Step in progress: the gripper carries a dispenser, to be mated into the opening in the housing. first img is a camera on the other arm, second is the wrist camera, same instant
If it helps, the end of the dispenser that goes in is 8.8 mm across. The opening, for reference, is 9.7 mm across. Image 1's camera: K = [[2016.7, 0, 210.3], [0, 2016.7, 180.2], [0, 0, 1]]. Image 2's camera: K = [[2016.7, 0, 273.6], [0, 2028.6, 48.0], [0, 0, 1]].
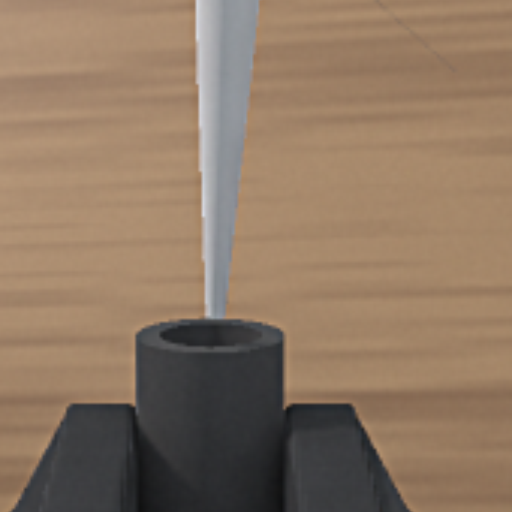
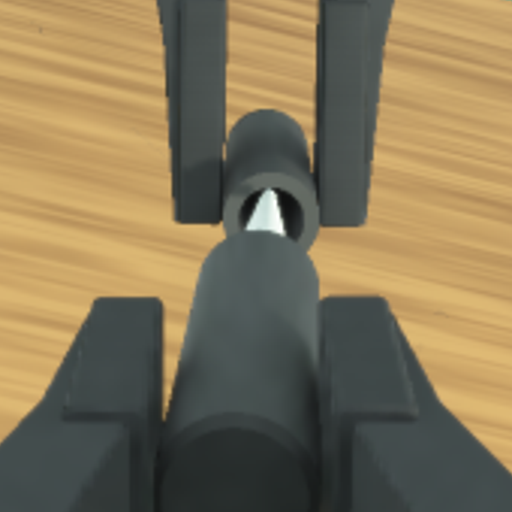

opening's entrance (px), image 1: (210, 334)
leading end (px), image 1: (215, 316)
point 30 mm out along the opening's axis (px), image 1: (209, 16)
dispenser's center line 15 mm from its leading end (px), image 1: (221, 155)
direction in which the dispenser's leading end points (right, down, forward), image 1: [-0.04, 0.99, 0.15]
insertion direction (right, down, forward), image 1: [0.00, 0.99, 0.16]
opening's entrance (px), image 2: (271, 220)
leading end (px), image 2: (268, 195)
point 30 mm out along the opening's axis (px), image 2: (274, 272)
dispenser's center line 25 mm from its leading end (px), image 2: (264, 236)
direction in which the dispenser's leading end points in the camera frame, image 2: [0.02, -0.14, 0.99]
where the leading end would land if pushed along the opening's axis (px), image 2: (268, 191)
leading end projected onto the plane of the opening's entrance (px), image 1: (215, 345)

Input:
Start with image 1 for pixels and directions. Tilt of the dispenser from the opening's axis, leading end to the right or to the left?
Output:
left

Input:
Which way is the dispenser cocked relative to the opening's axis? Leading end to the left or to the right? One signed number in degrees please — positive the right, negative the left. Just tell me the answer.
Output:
-2

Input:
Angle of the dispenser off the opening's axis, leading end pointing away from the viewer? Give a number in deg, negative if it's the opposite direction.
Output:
0

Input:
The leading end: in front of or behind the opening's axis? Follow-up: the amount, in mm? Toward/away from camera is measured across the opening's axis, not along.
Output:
4.2 mm in front

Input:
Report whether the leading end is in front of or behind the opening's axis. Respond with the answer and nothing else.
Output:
in front
